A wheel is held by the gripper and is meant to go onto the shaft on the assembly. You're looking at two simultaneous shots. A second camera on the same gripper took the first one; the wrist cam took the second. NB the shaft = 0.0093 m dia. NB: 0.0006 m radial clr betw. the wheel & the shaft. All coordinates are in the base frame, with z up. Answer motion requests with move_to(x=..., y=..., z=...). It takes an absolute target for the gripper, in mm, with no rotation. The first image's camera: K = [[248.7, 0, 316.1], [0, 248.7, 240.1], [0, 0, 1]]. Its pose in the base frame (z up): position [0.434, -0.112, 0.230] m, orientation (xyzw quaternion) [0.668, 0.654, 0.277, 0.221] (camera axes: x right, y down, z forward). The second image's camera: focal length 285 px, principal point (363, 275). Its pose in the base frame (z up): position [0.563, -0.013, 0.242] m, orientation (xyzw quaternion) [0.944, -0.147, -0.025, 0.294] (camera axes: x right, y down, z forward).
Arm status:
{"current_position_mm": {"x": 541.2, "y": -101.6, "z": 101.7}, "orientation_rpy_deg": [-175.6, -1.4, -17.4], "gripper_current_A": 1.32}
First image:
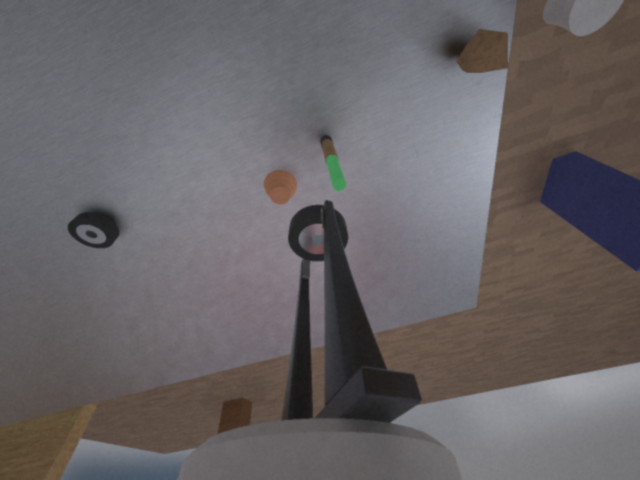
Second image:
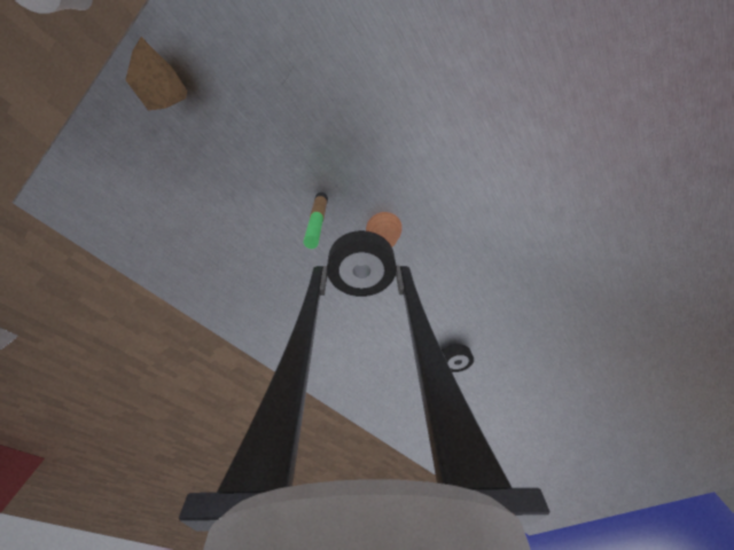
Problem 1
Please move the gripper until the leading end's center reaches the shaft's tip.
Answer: move_to(x=513.4, y=-86.8, z=90.9)

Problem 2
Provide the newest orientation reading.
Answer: [-175.6, -1.4, -17.4]
